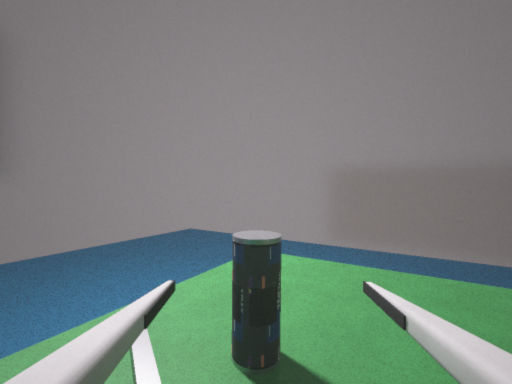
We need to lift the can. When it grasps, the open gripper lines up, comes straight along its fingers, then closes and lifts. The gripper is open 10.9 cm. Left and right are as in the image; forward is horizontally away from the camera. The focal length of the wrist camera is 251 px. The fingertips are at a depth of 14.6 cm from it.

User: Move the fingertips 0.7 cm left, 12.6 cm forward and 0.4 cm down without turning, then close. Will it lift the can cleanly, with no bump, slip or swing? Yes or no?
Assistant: Yes
